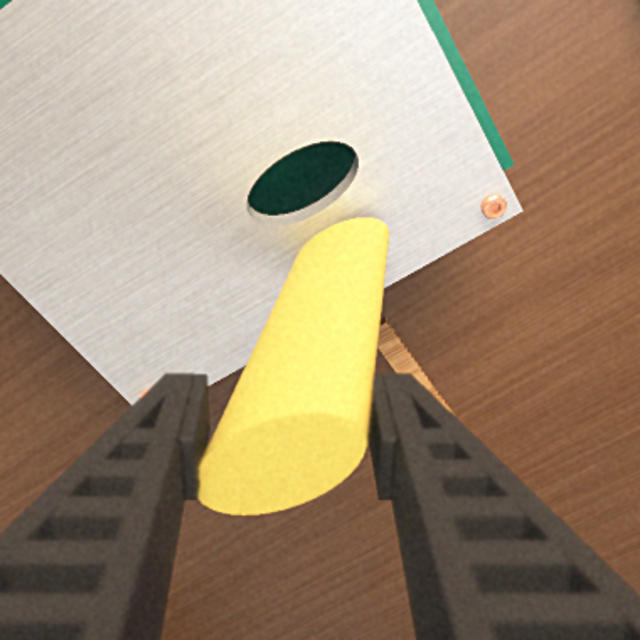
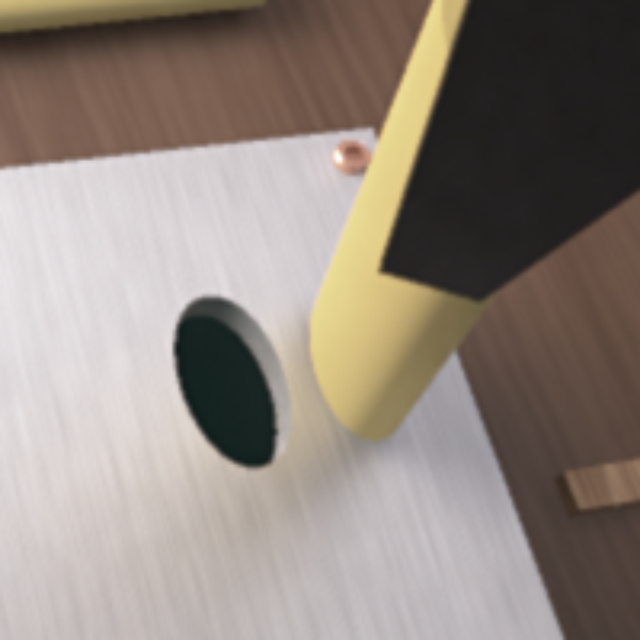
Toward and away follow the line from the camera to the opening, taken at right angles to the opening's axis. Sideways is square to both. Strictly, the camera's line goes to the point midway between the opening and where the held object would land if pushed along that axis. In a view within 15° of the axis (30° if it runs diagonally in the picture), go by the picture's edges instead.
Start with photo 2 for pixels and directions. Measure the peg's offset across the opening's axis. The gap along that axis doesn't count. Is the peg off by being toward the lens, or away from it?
Away from the lens, 13.3 mm.

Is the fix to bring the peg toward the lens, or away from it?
Toward the lens, 13.3 mm.

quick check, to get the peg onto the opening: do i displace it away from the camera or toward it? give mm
toward the camera, 13.3 mm

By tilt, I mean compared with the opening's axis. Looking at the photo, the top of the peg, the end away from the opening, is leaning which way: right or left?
left

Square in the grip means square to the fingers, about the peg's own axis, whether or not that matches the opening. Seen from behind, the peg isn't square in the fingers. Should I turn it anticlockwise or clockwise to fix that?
clockwise

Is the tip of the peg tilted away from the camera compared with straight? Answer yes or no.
yes

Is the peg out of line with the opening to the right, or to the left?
right

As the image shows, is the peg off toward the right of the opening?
Yes
